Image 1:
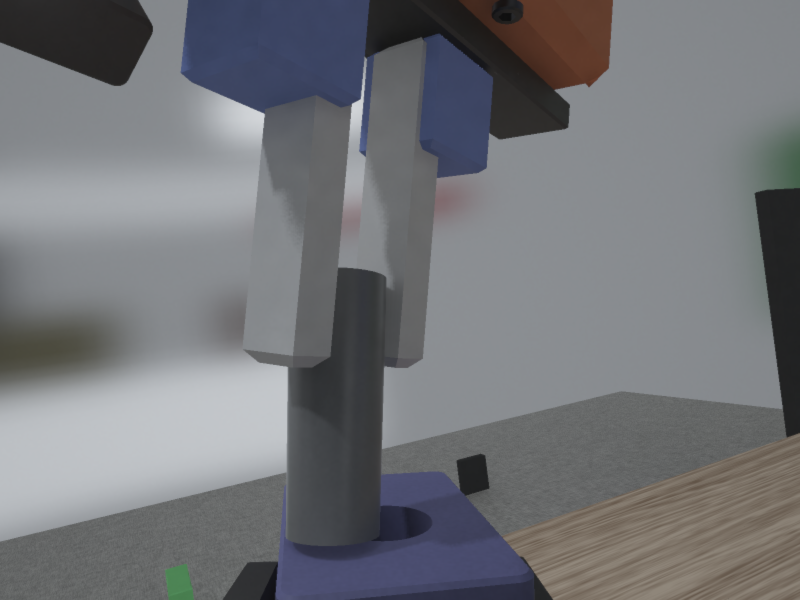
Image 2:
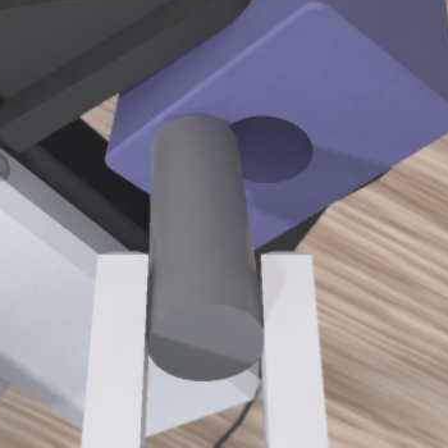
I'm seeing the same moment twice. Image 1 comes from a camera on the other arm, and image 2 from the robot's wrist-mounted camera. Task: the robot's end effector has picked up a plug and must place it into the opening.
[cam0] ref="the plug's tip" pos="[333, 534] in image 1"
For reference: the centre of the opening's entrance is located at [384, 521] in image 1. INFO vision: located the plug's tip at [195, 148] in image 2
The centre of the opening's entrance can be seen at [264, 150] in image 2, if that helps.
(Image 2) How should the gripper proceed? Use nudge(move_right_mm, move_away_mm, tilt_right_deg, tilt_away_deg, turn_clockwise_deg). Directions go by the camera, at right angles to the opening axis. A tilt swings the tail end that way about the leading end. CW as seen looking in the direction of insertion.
nudge(10.2, 0.2, -7, 6, 0)
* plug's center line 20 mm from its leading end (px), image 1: [336, 386]
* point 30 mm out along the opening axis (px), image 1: [382, 321]
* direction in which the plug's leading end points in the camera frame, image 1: [0.00, 0.98, -0.18]
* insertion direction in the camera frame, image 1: [0.01, 1.00, -0.01]
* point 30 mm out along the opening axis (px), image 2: [253, 322]
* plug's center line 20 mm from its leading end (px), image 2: [201, 248]
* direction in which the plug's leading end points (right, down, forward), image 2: [-0.05, -0.60, 0.80]
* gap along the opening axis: 1 mm
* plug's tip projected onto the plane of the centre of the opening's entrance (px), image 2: [195, 142]
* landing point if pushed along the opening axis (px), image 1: [333, 542]
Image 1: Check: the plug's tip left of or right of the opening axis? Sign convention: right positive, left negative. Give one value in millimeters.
-7
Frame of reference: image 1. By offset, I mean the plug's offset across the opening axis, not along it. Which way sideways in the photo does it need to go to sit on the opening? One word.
right
